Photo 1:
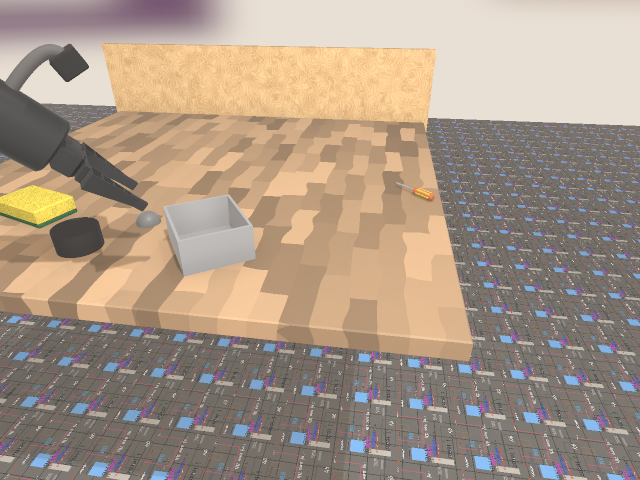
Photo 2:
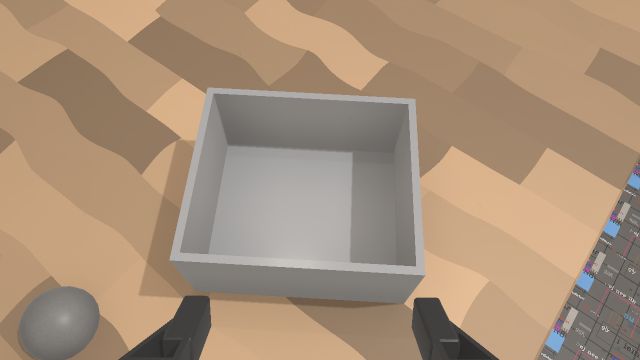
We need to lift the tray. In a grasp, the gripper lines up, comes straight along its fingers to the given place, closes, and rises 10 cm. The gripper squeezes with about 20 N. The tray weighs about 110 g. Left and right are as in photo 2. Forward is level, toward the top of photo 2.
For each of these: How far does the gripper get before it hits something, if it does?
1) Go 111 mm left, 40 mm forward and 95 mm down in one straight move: About 110 mm
